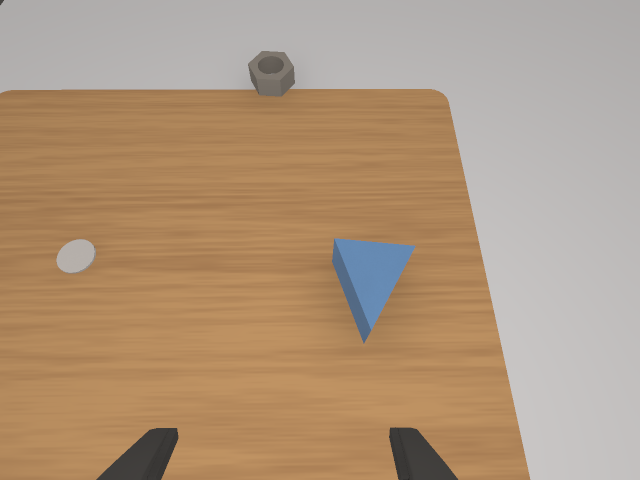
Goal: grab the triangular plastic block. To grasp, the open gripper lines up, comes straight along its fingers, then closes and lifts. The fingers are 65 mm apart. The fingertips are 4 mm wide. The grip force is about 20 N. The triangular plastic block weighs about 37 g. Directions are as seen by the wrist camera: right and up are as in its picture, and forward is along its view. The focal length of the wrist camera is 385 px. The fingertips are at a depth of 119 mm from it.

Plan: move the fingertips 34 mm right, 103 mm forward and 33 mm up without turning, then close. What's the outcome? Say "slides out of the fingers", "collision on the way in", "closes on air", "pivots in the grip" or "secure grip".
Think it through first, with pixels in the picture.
Open fingertips: (302, 284) and (415, 284)
Their height above the table: 21 mm
Way in: clear.
The fingers overlap it by 21 mm from their tips.
Width at the pads: 26 mm
Once gripped, the pads press on it about 25° from head-on.
Weight: about 37 g
Center of mass: (369, 280)
The pads can hold that.
Answer: secure grip

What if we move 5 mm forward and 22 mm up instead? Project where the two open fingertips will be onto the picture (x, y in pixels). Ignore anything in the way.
(183, 355) and (386, 355)

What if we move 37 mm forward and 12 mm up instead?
(212, 357) and (372, 357)

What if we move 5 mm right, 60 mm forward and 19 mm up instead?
(237, 327) and (376, 327)

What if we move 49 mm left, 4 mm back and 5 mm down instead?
(7, 456) and (227, 455)

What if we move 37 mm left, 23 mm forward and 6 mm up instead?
(101, 383) and (278, 383)

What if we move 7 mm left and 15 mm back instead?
(131, 460) and (373, 459)

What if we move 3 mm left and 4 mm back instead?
(163, 439) and (382, 439)

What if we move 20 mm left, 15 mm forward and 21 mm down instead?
(136, 469) and (323, 469)
